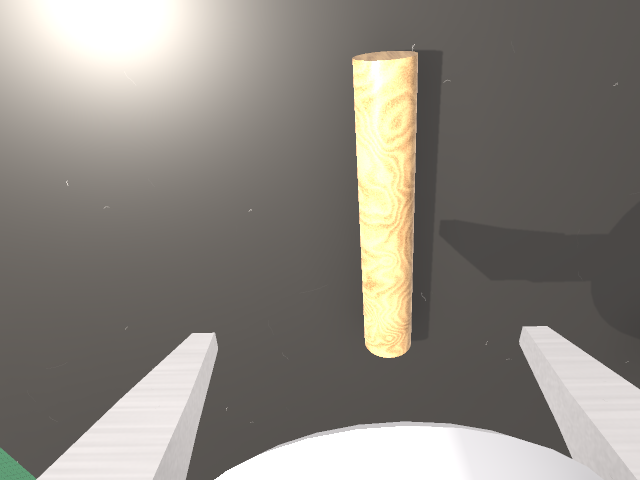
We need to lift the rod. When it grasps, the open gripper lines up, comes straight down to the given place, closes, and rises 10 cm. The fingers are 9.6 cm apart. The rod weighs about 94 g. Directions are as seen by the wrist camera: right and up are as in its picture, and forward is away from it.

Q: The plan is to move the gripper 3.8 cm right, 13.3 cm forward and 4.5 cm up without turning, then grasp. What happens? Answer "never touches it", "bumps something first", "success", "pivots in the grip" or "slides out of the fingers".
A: success
